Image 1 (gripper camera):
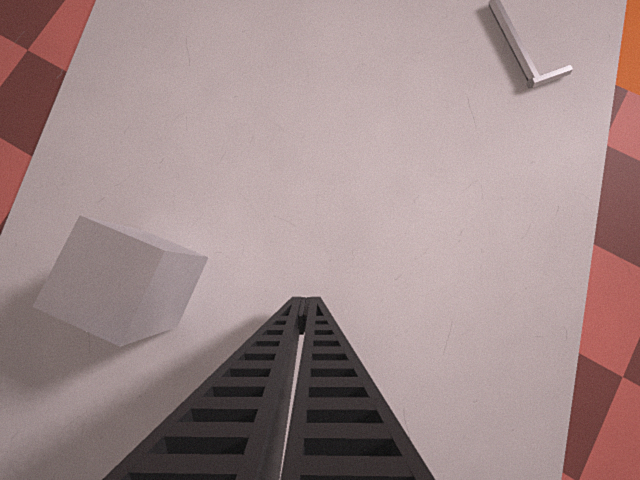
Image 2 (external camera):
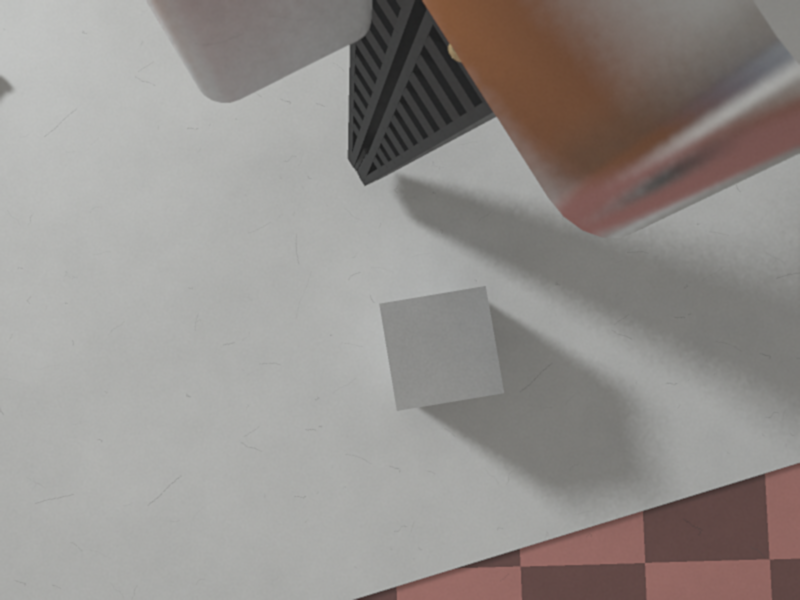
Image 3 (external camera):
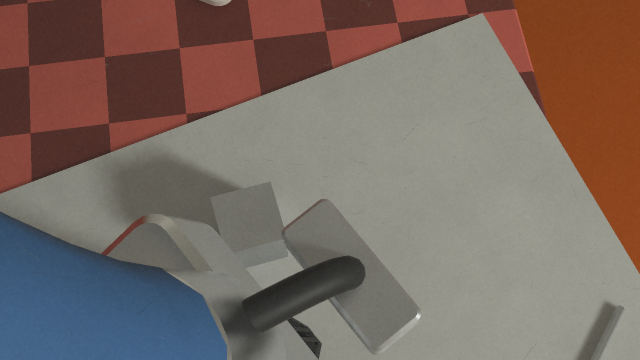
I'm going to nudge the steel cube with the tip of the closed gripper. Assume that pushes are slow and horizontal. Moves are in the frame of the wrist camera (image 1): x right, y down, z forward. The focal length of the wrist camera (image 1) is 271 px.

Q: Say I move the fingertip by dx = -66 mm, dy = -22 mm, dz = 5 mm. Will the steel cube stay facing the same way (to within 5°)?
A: No

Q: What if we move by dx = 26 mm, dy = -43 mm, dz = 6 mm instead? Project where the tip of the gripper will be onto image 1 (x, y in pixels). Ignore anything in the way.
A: (362, 209)

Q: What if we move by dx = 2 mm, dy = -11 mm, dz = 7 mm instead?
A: (311, 277)
